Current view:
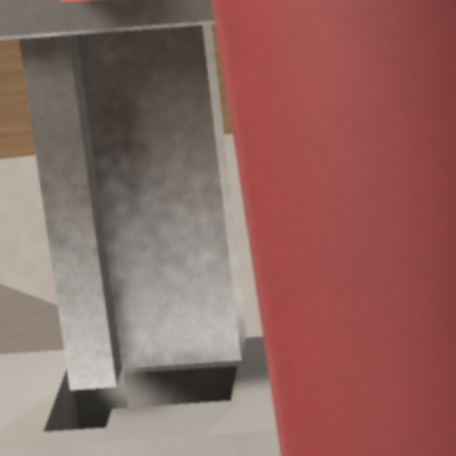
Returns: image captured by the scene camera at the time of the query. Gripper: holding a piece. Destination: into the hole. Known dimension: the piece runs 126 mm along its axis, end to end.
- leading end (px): [162, 351]
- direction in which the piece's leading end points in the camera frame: [0.08, 0.93, 0.36]
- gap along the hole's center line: 9.3 mm
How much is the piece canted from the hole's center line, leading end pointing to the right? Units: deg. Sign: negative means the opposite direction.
0
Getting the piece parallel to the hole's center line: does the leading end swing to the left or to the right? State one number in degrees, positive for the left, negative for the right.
0
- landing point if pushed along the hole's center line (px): [167, 386]
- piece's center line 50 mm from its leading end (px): [137, 157]
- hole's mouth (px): [145, 388]
